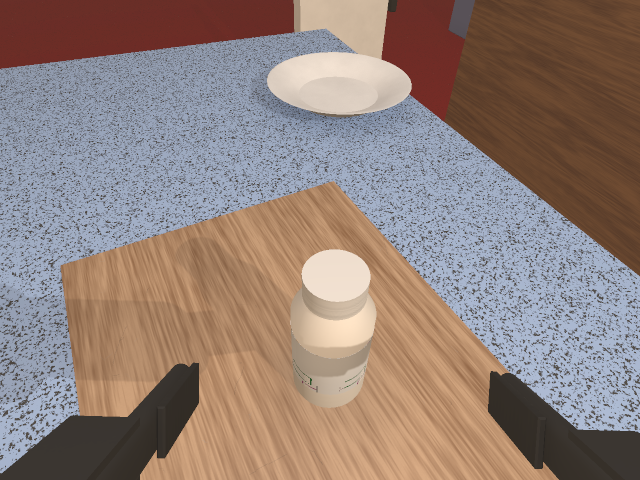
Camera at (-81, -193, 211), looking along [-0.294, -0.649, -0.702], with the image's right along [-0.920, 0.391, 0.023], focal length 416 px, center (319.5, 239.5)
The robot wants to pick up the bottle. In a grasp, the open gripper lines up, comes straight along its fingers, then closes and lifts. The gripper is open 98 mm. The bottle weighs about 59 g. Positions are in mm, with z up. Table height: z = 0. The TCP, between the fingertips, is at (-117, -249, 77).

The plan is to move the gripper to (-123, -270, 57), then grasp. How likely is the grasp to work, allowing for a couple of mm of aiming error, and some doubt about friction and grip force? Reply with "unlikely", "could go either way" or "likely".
unlikely

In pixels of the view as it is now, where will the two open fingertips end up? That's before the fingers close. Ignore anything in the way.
(211, 357) and (452, 364)

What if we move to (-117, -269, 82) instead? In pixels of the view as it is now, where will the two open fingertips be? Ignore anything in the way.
(185, 328) and (458, 336)

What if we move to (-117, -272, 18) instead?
(212, 399) and (419, 405)

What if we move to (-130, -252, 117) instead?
(217, 291) and (562, 301)
